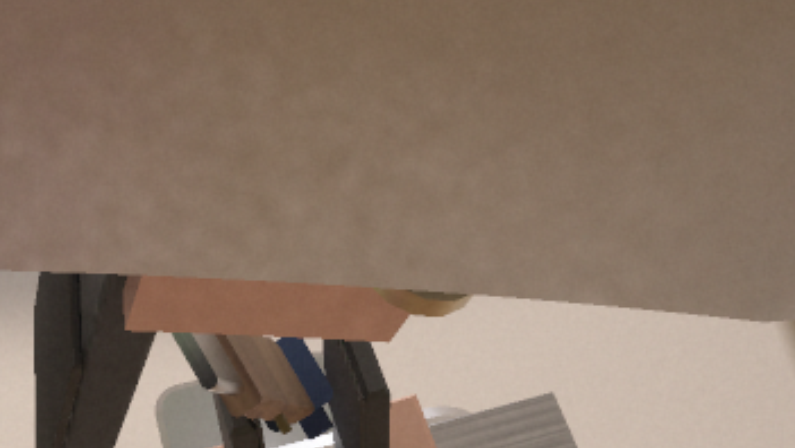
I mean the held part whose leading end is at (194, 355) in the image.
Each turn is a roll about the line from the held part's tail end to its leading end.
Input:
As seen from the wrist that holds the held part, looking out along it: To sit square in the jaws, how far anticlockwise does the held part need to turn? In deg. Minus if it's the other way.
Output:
14.9

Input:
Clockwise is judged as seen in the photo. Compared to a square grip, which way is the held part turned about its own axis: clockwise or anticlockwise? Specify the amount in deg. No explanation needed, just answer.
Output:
14.9 deg anticlockwise
